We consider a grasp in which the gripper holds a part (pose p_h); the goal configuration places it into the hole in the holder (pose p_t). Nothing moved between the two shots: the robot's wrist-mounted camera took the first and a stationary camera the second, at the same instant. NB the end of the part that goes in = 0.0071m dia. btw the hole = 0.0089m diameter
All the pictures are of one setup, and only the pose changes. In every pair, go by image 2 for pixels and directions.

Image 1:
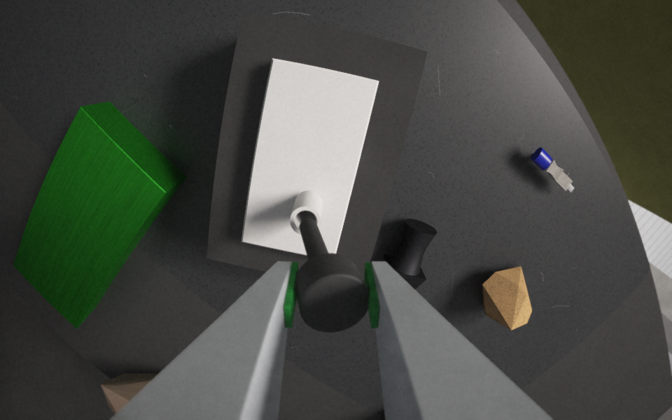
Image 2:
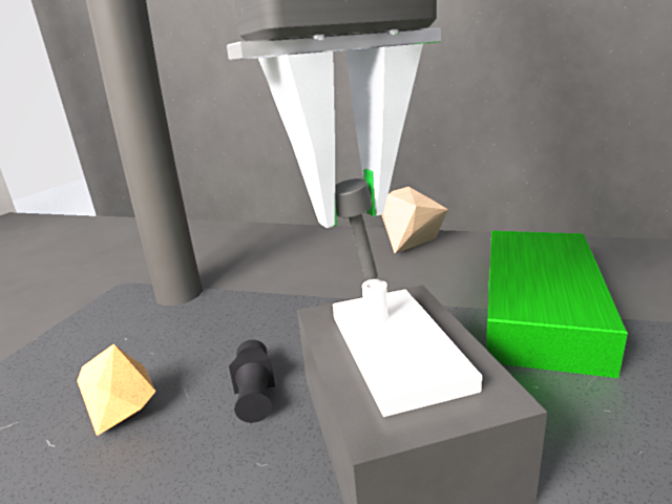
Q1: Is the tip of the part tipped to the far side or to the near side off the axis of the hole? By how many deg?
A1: Far side, 5 deg

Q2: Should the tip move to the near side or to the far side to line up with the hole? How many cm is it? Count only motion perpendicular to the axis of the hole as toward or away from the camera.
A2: Far side, 0.08 cm
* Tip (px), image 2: [371, 276]
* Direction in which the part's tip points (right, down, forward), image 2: [0.26, 0.86, 0.45]

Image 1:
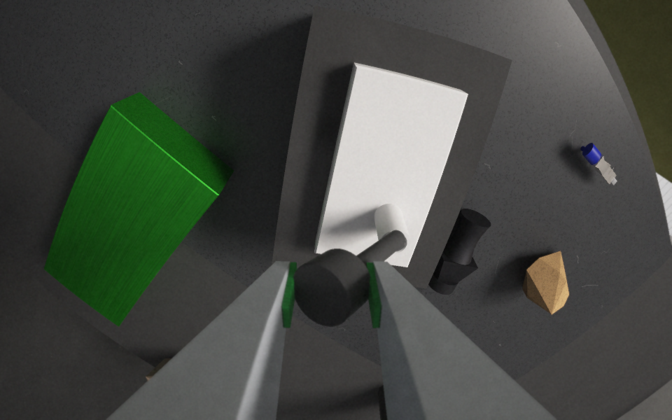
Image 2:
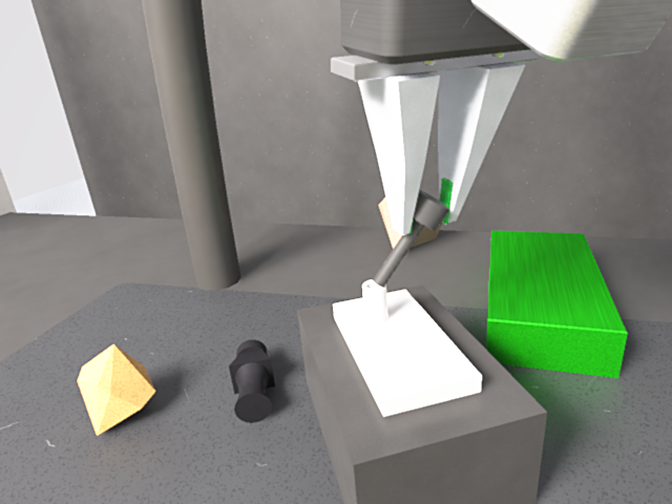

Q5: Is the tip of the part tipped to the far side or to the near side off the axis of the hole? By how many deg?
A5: Near side, 6 deg

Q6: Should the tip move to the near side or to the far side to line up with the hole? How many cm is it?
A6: Far side, 0.36 cm
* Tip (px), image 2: [378, 283]
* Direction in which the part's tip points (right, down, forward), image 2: [-0.50, 0.82, 0.29]

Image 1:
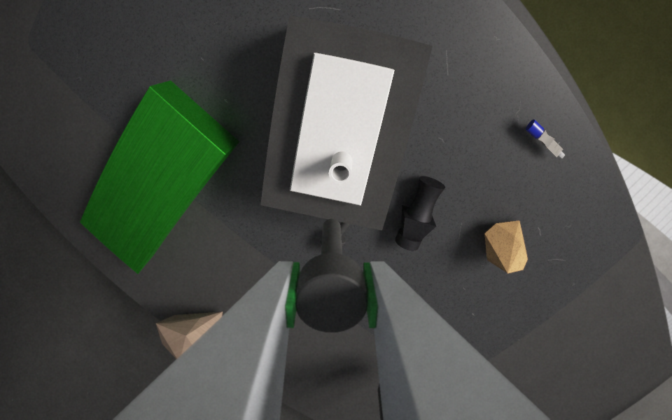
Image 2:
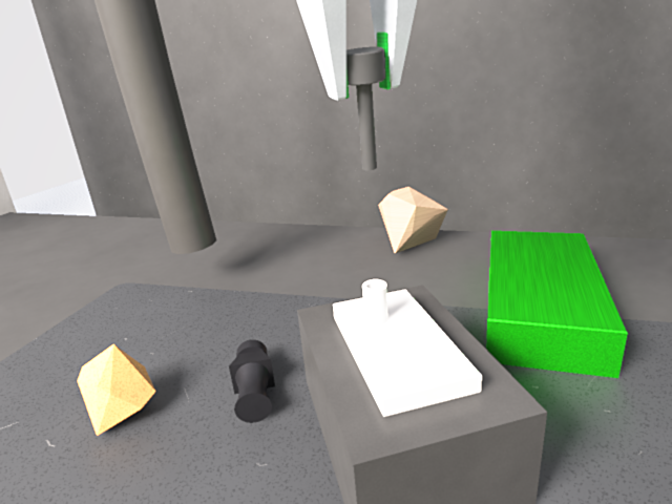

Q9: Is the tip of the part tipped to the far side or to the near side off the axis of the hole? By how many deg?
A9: Far side, 7 deg

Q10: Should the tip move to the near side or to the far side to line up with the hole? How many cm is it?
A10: Far side, 0.15 cm
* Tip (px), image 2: [369, 167]
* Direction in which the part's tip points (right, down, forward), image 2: [0.10, 0.86, 0.50]

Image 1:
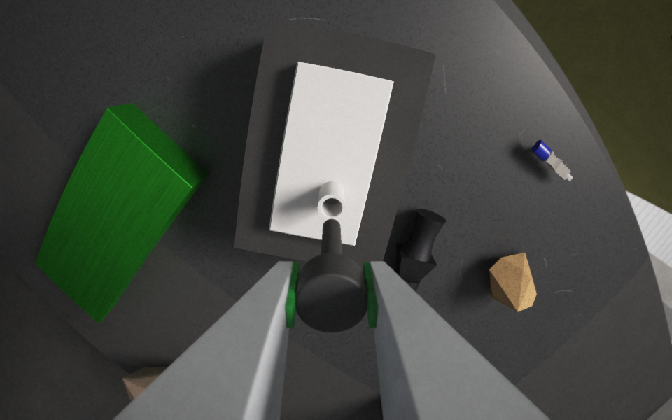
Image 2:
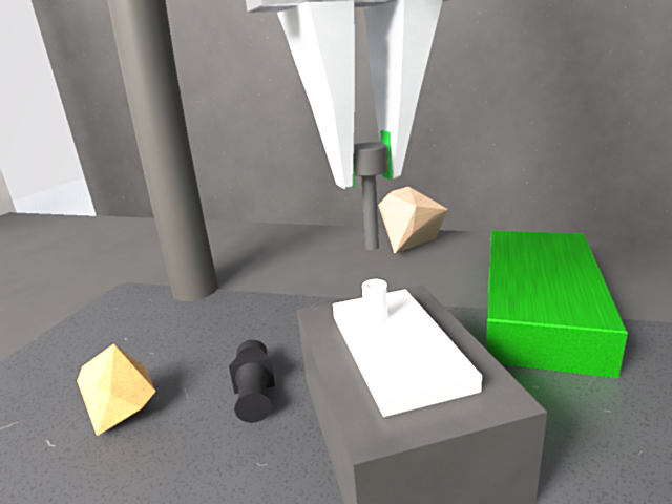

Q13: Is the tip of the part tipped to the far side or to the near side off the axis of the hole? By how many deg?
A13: 0 deg

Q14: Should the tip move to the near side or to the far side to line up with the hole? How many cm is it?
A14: 0.00 cm
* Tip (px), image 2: [372, 247]
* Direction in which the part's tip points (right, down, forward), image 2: [0.08, 0.92, 0.39]
